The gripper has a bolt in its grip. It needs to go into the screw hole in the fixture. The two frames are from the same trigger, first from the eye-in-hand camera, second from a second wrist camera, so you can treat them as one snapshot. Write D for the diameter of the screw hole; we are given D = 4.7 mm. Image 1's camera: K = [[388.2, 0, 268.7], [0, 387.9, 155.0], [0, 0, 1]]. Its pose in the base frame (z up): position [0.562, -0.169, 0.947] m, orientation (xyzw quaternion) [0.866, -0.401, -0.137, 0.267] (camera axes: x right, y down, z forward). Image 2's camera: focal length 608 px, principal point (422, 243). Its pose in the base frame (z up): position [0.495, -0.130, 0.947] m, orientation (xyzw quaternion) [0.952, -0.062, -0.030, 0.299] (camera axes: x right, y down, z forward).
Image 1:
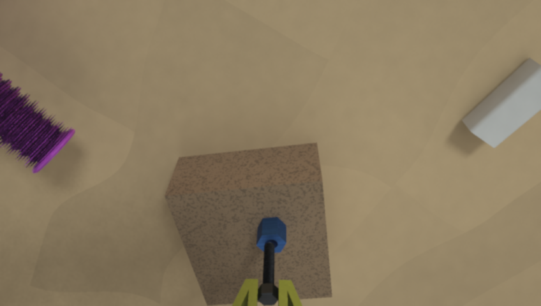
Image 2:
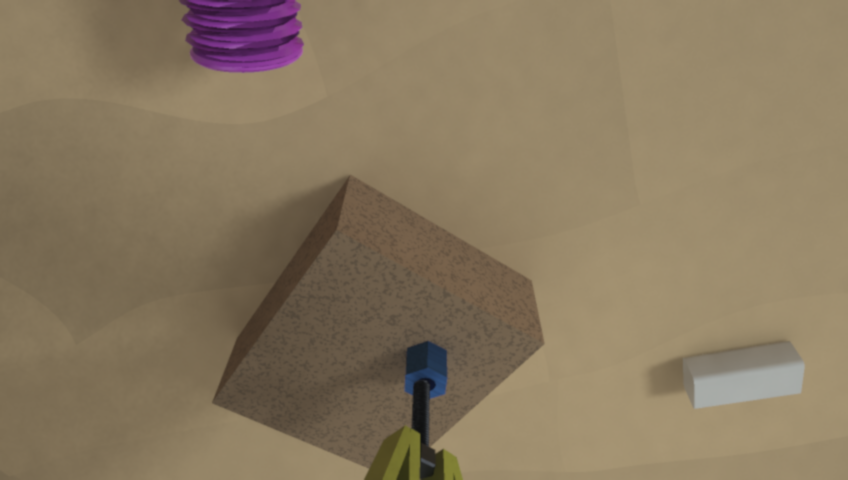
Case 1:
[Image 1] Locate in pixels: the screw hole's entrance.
(271, 244)

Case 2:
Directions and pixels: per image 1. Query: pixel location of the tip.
(269, 245)

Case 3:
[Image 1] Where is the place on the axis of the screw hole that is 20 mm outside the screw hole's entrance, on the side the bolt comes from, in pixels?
(270, 291)

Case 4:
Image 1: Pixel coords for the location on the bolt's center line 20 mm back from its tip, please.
(268, 293)

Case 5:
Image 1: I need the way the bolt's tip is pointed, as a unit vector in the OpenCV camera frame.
[0.02, -0.57, 0.82]

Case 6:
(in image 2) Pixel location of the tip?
(421, 385)

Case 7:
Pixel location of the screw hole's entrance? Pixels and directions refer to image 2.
(425, 384)

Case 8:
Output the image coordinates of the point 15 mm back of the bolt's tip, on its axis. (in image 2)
(419, 439)

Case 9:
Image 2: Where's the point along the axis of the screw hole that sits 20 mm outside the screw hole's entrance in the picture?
(424, 458)

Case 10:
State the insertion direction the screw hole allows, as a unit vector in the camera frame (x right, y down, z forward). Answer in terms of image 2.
[0.02, -0.57, 0.82]

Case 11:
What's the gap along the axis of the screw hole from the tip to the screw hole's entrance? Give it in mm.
0 mm

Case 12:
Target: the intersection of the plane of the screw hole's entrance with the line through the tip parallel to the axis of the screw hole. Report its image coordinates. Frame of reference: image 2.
(421, 384)

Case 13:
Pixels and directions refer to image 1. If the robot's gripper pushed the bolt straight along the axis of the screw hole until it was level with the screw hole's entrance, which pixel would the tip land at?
(269, 245)

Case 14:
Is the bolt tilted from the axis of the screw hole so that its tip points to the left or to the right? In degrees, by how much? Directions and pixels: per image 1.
0°
